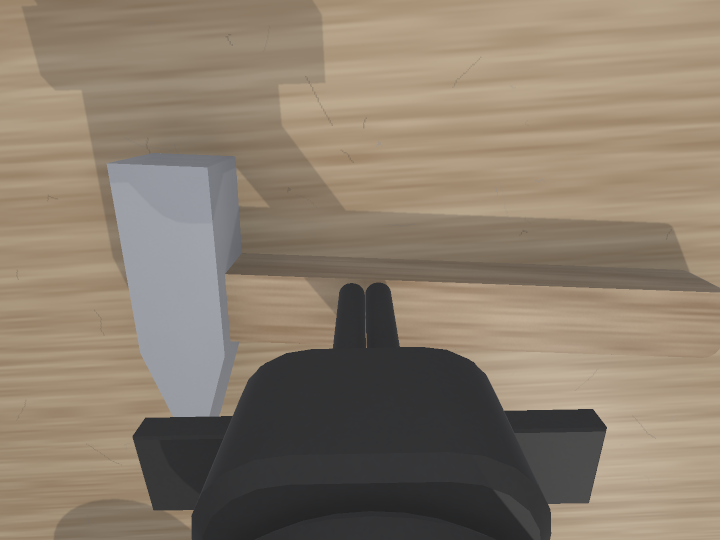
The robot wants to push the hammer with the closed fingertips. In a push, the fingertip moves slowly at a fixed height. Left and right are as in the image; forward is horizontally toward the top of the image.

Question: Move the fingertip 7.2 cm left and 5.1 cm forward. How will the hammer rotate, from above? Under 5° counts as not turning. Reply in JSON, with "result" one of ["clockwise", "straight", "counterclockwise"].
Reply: {"result": "counterclockwise"}

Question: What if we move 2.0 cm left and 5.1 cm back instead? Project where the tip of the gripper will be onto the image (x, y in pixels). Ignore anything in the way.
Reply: [313, 420]

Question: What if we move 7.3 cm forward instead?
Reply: [366, 79]
